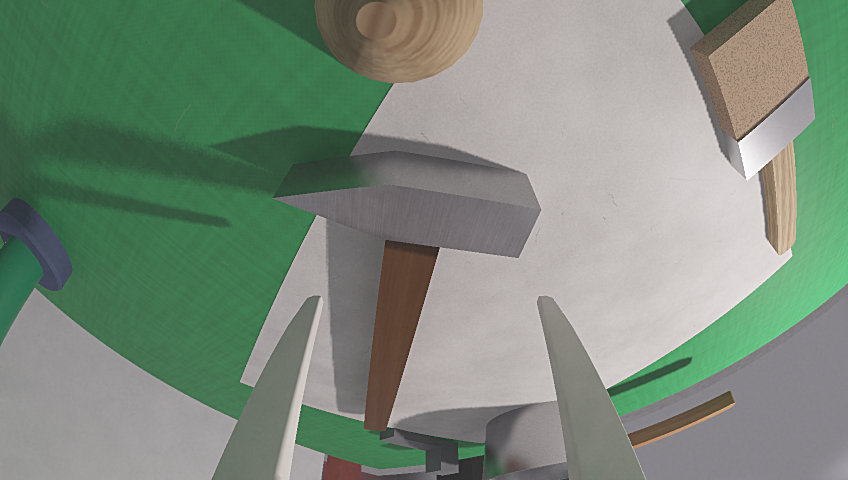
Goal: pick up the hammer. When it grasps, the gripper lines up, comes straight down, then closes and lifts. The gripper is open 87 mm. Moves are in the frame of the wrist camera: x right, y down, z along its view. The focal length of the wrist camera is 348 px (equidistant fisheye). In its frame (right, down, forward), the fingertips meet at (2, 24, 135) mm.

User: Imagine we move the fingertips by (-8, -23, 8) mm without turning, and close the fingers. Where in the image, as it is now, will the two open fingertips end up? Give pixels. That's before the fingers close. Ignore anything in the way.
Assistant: (310, 243) and (515, 243)

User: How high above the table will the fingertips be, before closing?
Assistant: 12 mm

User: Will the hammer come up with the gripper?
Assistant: Yes.

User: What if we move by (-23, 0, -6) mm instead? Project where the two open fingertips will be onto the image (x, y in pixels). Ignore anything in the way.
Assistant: (265, 299) and (484, 303)

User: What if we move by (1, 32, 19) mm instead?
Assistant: (339, 359) and (523, 359)

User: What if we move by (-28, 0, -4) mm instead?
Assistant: (257, 297) and (470, 302)

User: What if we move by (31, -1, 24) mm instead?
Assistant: (401, 289) and (580, 286)

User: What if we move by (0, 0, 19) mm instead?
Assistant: (334, 292) and (524, 292)

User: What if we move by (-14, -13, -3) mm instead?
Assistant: (288, 267) and (507, 269)

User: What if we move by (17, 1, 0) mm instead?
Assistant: (364, 303) and (575, 300)
